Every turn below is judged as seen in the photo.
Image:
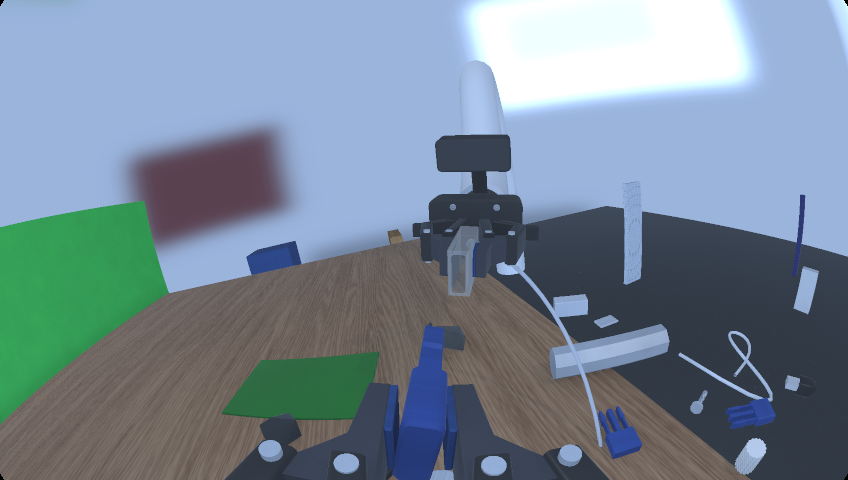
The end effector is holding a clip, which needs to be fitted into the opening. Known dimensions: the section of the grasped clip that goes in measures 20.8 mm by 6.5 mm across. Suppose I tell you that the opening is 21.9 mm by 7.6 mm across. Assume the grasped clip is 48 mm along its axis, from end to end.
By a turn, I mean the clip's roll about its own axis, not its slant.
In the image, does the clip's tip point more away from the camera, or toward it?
Away

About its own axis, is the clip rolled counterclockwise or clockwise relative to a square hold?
Clockwise
